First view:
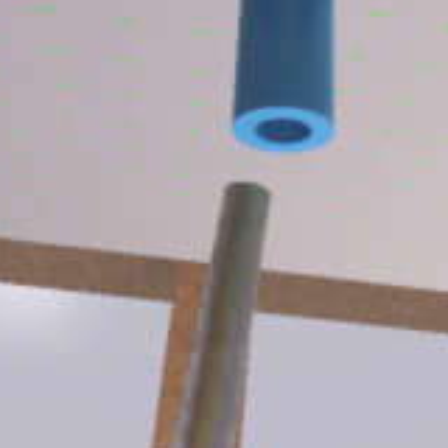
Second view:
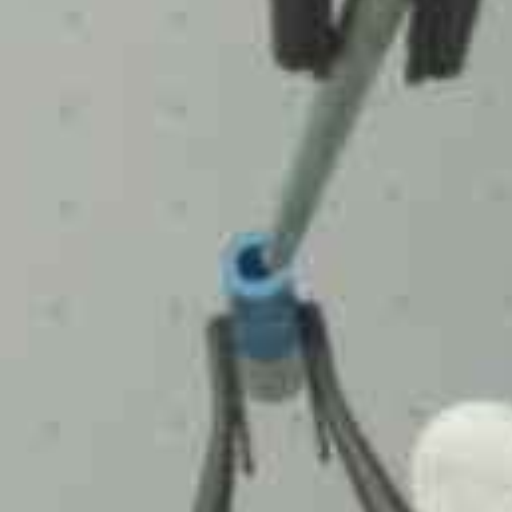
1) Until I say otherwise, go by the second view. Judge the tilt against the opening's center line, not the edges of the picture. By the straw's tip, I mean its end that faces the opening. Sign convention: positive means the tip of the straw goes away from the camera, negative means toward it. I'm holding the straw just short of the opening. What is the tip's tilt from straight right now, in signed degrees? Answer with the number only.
7
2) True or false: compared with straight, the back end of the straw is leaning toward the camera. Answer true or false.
true
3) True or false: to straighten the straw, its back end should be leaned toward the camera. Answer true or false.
false
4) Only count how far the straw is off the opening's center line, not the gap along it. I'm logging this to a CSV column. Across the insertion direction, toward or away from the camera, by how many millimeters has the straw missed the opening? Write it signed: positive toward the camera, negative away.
3
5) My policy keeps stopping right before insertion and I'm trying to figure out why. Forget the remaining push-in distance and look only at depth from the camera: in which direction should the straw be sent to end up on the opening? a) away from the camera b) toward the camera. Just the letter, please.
a
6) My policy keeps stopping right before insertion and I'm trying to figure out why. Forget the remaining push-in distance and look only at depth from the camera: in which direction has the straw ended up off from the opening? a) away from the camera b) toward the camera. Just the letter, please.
b
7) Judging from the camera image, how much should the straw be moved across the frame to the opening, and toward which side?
4 mm toward the left
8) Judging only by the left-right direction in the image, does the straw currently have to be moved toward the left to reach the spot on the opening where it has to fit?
Yes
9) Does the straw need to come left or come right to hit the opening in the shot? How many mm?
Left, 4 mm
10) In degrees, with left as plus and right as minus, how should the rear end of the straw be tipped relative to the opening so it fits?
+6°
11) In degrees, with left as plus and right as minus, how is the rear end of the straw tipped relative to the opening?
-6°
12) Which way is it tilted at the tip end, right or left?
left
